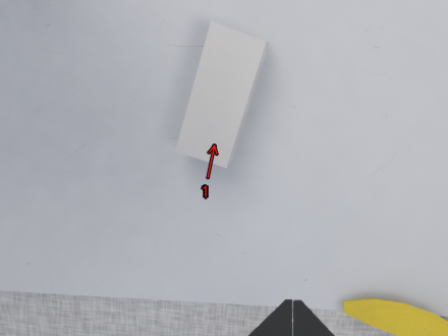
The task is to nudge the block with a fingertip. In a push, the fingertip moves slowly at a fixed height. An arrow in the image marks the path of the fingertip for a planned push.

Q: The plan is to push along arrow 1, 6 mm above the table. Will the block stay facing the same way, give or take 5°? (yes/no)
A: yes

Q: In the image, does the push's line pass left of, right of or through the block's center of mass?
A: Through it

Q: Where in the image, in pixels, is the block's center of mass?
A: (222, 96)

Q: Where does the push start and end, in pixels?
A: From (207, 177) to (214, 145)
